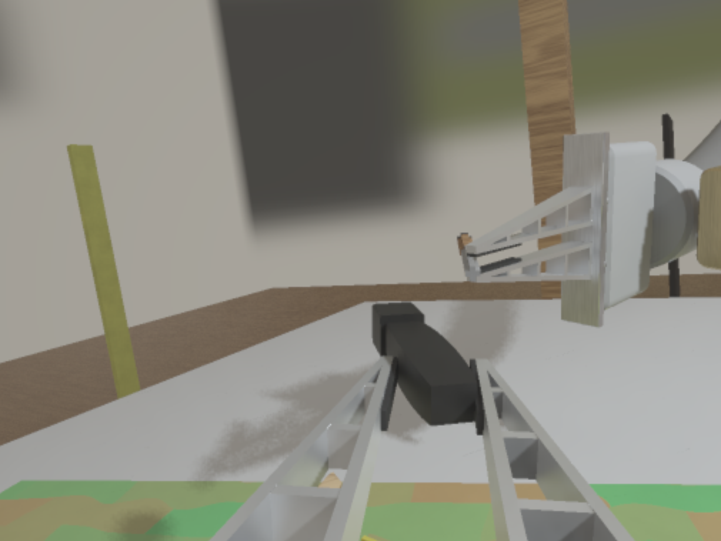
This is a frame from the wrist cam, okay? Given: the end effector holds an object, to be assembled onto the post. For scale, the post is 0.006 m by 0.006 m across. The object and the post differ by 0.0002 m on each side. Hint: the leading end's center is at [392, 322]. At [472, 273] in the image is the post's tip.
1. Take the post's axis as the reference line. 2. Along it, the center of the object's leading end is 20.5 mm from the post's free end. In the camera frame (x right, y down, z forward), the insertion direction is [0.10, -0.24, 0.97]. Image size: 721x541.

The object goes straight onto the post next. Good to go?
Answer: Not yet. Tilt the object's back end 17° left and 3° toward the bottom of the picture, pivoting on its leading end. Twist it 3° counterclockwise, as seen from its back end. Move the object 30.1 mm right and 14.7 mm toward the top of the picture. Then push it straight on.
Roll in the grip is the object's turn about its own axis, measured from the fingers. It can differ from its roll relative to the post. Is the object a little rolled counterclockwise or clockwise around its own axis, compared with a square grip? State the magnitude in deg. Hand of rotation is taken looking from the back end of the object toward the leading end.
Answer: 0°
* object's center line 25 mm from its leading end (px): [407, 343]
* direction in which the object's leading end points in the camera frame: [-0.19, -0.19, 0.96]
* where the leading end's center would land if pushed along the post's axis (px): [397, 306]
